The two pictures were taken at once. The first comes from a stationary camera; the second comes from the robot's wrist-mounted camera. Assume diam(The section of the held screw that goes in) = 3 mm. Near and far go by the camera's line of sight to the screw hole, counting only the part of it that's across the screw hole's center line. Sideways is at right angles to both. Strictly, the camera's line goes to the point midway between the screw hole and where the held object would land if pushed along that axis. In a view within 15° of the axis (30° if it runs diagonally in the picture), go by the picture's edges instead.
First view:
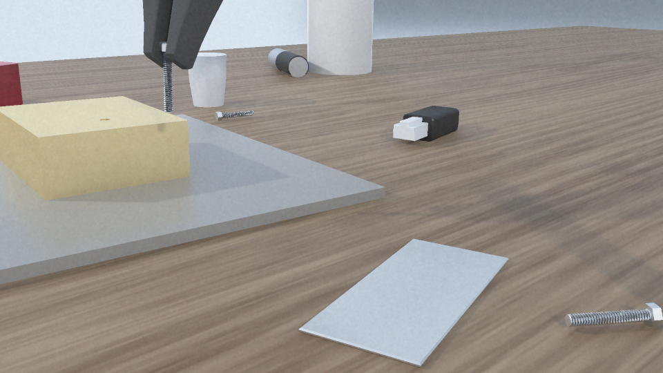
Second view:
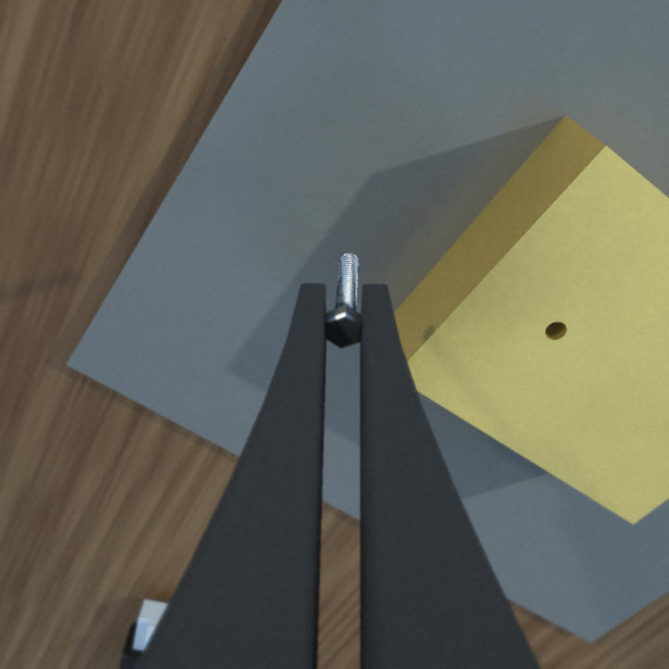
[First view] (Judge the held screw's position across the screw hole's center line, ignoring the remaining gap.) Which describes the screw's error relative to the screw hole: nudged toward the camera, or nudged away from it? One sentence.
It's nudged toward the camera.

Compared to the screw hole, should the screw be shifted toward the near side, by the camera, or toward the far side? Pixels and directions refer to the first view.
Toward the far side, 35 mm.

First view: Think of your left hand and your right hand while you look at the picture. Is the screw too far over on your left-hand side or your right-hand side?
It's too far over on the right-hand side.

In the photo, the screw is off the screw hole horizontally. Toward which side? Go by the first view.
The right side

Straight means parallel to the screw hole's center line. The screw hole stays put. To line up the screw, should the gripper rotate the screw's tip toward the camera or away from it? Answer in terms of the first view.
Rotate the tip 2° toward the camera.
